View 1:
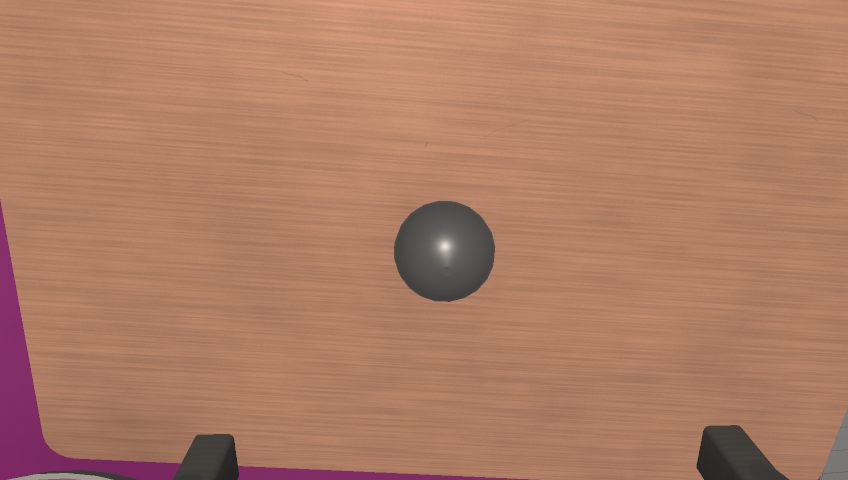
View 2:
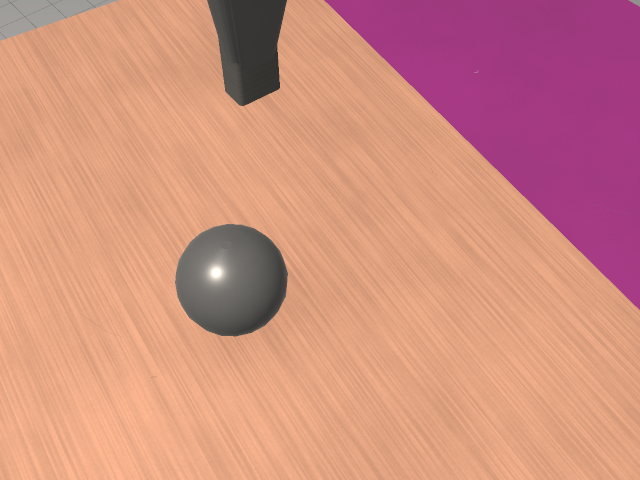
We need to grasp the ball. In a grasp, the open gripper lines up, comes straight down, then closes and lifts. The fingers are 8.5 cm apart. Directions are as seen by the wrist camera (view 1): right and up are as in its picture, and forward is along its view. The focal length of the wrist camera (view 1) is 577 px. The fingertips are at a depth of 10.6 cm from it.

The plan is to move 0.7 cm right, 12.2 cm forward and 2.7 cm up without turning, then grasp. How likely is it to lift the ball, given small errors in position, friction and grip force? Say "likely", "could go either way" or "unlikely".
could go either way

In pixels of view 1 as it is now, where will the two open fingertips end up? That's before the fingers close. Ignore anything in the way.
(356, 270) and (570, 267)

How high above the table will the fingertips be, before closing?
2.5 cm

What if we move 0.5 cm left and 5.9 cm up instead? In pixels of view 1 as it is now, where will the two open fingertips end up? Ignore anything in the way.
(211, 133) and (673, 130)

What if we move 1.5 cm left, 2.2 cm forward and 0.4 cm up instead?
(202, 401) and (586, 395)
